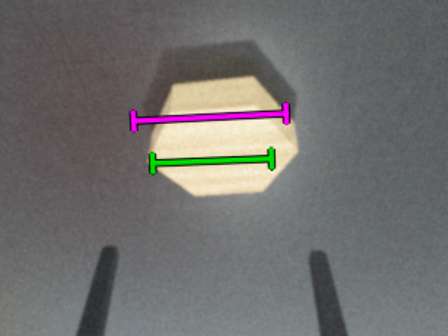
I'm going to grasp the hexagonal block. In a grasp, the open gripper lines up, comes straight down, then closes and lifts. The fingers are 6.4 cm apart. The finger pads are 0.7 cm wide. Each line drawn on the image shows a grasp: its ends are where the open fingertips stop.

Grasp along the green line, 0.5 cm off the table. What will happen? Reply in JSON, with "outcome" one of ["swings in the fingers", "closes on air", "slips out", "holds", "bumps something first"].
{"outcome": "bumps something first"}
